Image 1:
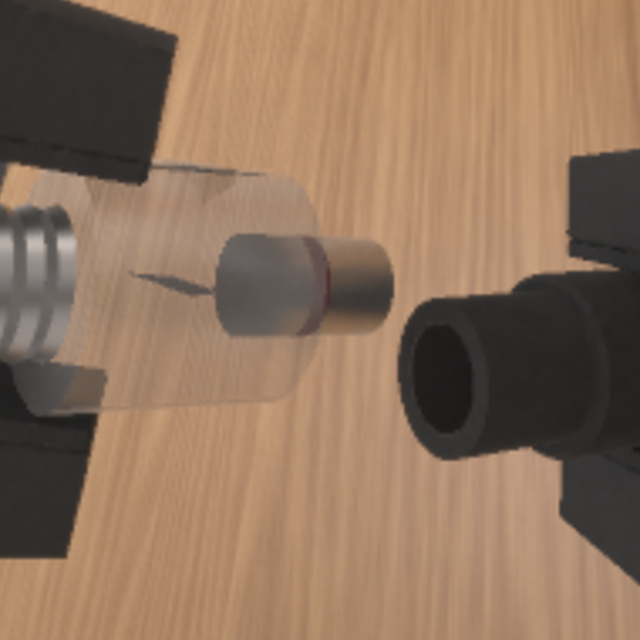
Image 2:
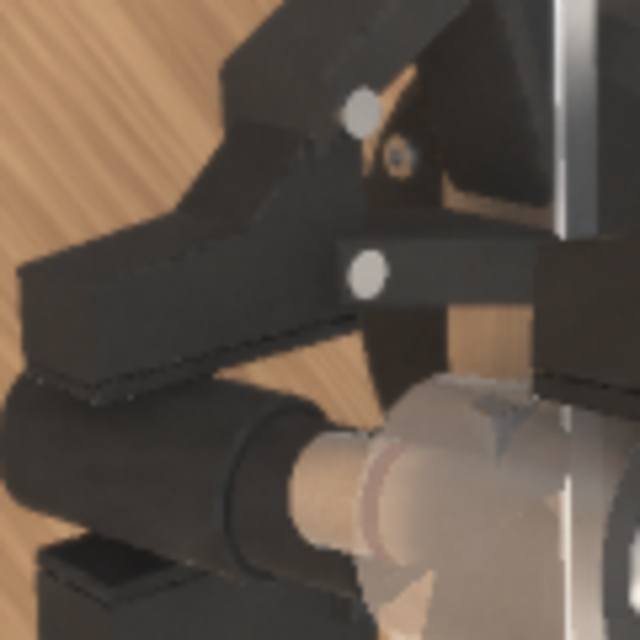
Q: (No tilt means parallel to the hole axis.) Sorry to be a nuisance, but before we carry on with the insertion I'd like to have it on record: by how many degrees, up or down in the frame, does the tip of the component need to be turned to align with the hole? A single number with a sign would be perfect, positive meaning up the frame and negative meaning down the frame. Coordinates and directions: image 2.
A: +4°
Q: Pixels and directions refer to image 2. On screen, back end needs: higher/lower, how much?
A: Lower, 4°
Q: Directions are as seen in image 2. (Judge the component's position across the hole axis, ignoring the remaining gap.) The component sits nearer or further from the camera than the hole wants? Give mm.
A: Nearer, 11.7 mm.
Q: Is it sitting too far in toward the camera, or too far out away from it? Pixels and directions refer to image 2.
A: Too far in toward the camera
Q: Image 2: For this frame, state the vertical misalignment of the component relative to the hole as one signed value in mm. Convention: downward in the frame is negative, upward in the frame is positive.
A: +1.2 mm
